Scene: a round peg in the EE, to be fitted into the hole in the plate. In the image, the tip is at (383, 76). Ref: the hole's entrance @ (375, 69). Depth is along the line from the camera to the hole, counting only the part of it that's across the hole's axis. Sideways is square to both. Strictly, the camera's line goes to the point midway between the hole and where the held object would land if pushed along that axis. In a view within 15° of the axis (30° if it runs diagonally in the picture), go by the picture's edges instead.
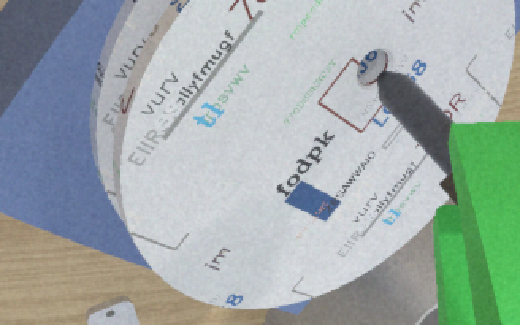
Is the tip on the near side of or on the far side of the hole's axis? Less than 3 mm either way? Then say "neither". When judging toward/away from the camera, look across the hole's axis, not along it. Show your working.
Tip at (383, 76), hole at (375, 69)
Gap along the axis ≈ 3.3 mm
Pushed straight in, it lands at (375, 71)
Its miss has a component of 1.6 px to the far side
Scale that way ≈ 2.43 px/mm
Offset = 1.6 / 2.43 = 0.7 mm
So: neither
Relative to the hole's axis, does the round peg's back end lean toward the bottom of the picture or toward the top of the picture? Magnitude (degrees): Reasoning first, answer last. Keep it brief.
Tip at (383, 76)
20 mm back along its center line: (424, 121)
If it were straight, that would be at (431, 111)
The difference has a component of 12.0 px toward the bottom of the picture
At about 4.0 px/mm, that's 12.0 / 4.0 = 3.0 mm
Its back end leans asin(3.0 / 20) = 9° that way, so its tip points toward the top of the picture
So: down, 9°
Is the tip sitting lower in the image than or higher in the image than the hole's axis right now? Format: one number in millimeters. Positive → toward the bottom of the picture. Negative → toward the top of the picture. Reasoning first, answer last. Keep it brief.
Tip at (383, 76), hole at (375, 69)
Gap along the axis ≈ 3.3 mm
Pushed straight in, it lands at (375, 71)
Its miss has a component of 1.7 px toward the bottom of the picture
Scale that way ≈ 3.67 px/mm
Offset = 1.7 / 3.67 = 0.5 mm
So: 0.5
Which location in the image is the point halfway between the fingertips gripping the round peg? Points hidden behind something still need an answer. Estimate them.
(474, 172)
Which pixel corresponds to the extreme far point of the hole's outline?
(386, 76)
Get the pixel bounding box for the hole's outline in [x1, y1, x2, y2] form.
[359, 50, 391, 87]
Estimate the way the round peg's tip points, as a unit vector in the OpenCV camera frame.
[-0.42, -0.49, 0.76]
